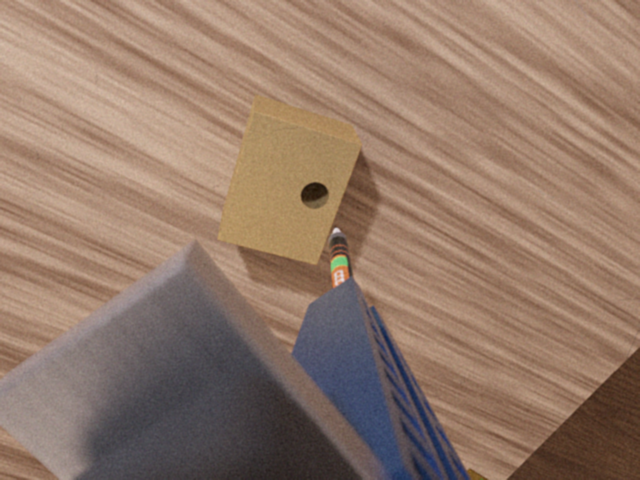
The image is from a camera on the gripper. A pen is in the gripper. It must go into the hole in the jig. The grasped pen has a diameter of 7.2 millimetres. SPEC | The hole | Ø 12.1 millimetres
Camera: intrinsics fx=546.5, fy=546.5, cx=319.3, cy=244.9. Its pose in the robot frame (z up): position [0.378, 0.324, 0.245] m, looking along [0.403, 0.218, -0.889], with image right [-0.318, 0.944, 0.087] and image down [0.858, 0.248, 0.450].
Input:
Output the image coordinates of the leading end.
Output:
[336, 227]
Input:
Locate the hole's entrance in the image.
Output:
[314, 195]
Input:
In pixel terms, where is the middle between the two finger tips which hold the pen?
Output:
[345, 309]
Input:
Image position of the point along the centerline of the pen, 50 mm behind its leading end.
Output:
[342, 275]
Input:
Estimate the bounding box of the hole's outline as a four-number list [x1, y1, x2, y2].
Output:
[300, 182, 329, 208]
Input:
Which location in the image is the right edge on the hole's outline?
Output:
[328, 192]
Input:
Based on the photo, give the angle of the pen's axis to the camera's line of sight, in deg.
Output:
19°
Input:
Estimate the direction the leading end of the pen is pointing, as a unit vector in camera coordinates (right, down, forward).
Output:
[-0.01, -0.35, 0.94]
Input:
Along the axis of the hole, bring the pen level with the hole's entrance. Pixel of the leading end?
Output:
[333, 217]
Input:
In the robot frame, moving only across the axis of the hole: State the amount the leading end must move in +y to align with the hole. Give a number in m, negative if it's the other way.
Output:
-0.011
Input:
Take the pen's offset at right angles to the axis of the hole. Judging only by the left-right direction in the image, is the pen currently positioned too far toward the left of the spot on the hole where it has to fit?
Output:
No
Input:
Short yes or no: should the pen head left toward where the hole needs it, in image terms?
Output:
Yes
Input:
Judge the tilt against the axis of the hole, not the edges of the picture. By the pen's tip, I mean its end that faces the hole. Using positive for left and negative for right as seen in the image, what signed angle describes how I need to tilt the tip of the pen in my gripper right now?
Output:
3°
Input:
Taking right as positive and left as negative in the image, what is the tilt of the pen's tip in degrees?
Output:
3°
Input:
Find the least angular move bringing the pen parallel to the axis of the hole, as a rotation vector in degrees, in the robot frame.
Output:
[-6, 5, 0]
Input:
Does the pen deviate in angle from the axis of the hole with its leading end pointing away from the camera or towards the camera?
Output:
away
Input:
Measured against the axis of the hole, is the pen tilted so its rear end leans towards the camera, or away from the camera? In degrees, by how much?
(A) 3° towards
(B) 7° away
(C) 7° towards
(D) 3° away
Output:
C
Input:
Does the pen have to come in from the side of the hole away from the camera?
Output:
Yes
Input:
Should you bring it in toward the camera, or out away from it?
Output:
In toward the camera
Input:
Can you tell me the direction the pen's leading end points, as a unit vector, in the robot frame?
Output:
[0.08, 0.11, -0.99]
